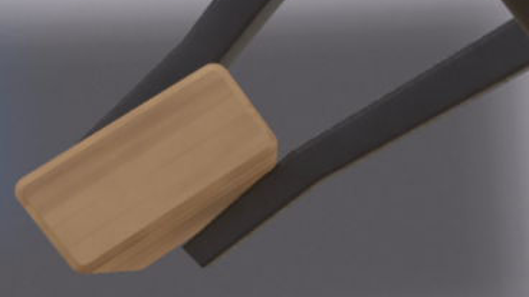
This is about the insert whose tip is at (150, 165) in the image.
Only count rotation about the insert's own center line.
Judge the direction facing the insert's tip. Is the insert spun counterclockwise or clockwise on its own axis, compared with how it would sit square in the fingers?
clockwise
